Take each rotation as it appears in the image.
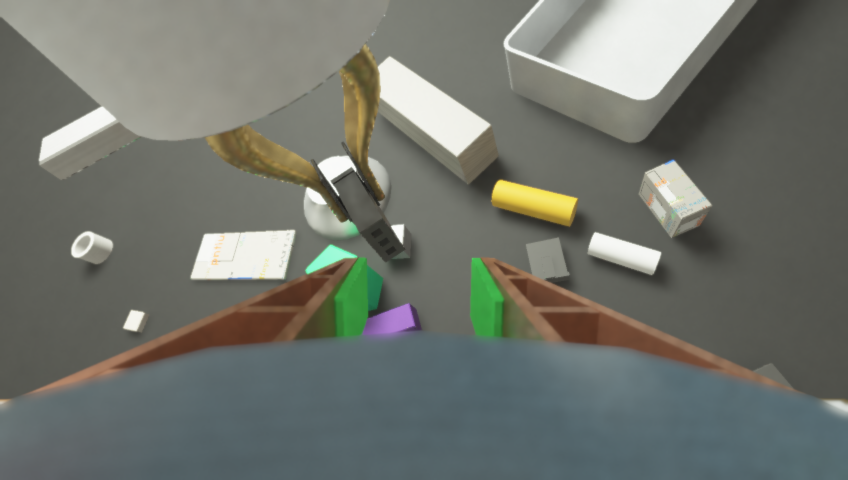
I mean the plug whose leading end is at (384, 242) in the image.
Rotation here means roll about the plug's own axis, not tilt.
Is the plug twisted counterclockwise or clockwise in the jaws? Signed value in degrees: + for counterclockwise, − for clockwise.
4

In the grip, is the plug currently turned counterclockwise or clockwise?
counterclockwise
